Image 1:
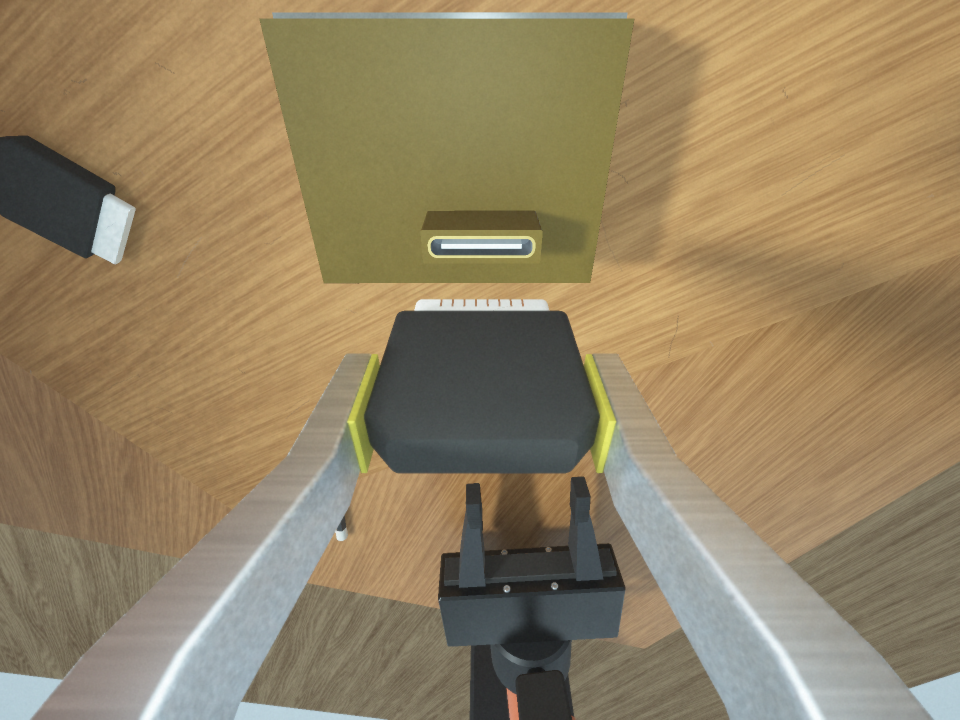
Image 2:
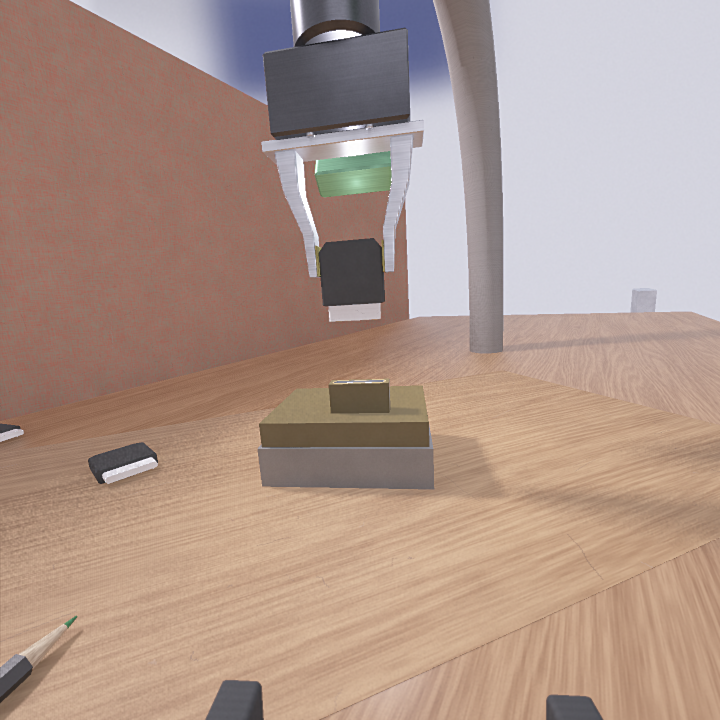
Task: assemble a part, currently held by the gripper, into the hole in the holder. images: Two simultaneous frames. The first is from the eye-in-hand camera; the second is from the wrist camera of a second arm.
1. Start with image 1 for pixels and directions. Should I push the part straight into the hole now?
Yes. It's lined up and straight, so slide it straight in.
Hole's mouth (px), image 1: [481, 247]
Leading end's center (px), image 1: [481, 308]
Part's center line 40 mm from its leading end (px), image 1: [481, 415]
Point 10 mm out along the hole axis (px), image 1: [481, 258]
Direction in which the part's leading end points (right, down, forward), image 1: [0.00, -0.59, 0.81]
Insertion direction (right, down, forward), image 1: [0.00, -0.59, 0.81]
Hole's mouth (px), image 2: [359, 381]
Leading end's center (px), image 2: [355, 320]
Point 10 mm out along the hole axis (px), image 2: [358, 367]
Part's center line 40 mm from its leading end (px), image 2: [351, 257]
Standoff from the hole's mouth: 41.6 mm
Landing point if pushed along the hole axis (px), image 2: [359, 381]
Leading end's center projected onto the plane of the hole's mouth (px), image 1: [481, 247]
